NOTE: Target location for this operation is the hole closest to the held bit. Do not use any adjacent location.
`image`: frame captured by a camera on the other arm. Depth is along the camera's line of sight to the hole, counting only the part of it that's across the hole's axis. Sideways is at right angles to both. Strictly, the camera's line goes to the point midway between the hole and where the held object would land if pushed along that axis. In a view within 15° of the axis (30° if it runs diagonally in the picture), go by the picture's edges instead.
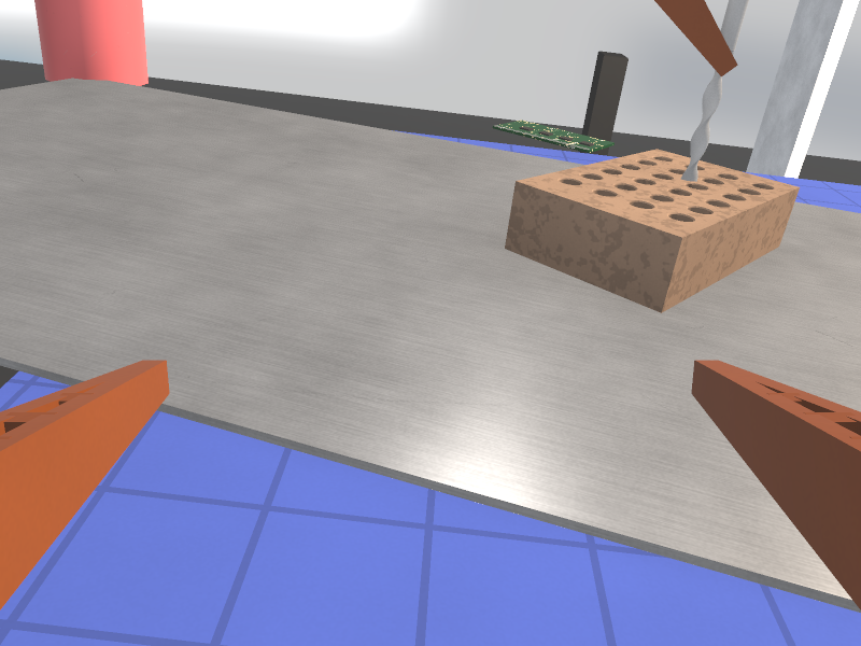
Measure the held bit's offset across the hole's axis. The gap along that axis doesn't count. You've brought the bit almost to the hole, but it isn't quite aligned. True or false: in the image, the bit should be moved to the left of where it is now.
True
